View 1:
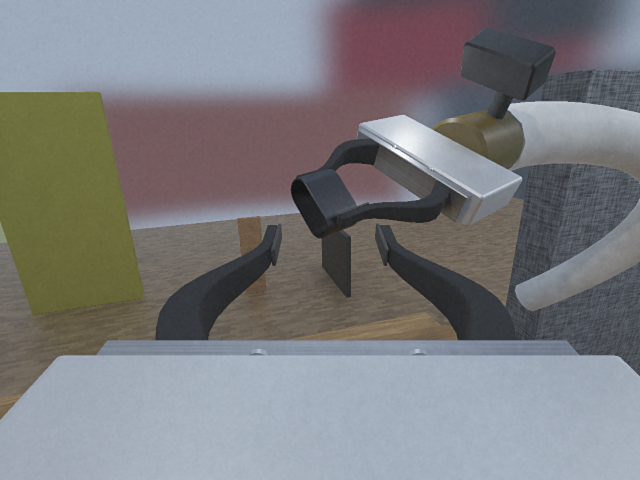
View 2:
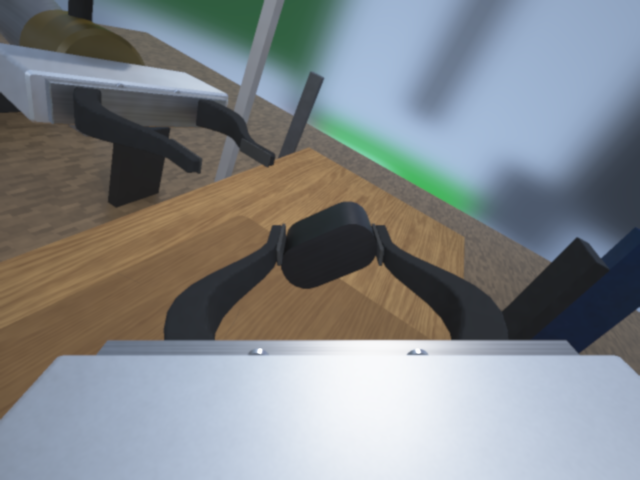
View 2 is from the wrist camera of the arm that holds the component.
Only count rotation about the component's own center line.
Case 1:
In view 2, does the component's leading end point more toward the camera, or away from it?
Away
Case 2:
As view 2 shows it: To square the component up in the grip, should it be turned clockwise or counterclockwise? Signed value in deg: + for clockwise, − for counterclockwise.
26
